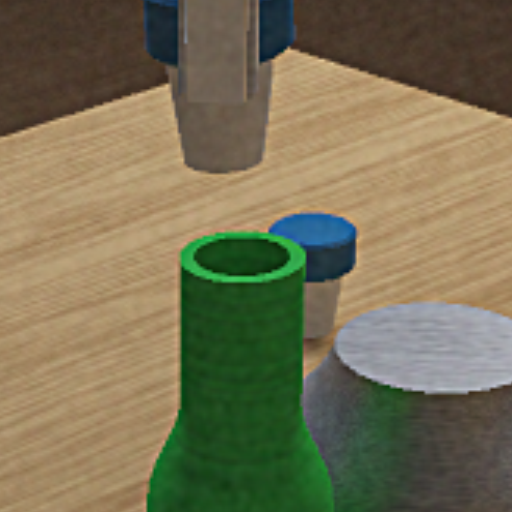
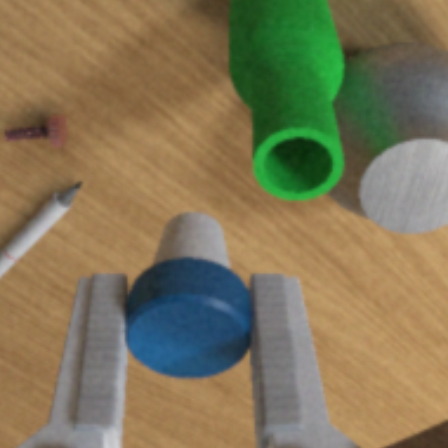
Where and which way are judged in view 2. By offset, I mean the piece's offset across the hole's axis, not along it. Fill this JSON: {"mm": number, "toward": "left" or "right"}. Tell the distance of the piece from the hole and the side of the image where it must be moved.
{"mm": 25.8, "toward": "right"}
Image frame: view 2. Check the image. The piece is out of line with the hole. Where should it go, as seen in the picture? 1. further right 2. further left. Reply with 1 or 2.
1
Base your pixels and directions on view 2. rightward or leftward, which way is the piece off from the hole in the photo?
leftward
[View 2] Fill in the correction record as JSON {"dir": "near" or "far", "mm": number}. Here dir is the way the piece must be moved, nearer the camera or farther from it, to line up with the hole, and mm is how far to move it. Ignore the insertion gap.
{"dir": "far", "mm": 3.6}
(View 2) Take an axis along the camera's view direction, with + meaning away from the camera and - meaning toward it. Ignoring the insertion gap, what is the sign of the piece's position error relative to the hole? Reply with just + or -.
-
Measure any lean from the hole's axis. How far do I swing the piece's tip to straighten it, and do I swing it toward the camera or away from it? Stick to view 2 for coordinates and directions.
2°, toward the camera
